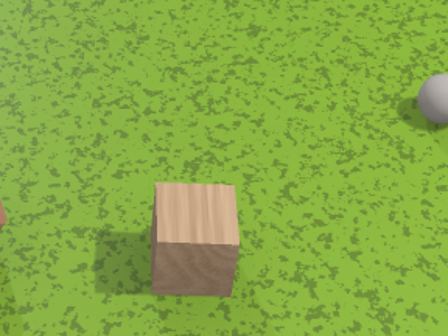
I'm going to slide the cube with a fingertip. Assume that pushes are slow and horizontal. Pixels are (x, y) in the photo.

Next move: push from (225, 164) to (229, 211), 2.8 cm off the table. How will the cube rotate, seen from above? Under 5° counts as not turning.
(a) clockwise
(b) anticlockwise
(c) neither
a
